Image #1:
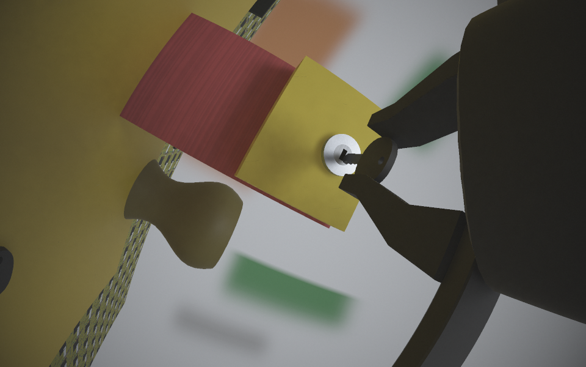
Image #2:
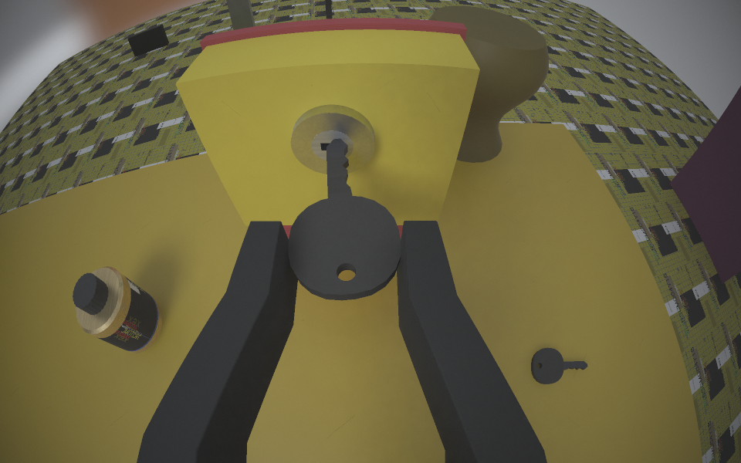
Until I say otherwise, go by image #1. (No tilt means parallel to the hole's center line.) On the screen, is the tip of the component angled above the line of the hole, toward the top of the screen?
Yes

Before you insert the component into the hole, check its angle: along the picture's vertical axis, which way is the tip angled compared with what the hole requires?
Up

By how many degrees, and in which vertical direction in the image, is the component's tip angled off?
4° up

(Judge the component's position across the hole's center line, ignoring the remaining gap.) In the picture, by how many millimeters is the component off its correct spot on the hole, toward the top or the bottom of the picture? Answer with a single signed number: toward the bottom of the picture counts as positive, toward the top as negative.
+2 mm

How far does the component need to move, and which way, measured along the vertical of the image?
2 mm toward the top

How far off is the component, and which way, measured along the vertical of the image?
2 mm toward the bottom

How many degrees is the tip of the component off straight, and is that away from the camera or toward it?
4°, away from the camera

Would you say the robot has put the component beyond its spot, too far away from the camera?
Yes

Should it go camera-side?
Yes.

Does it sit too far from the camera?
Yes.
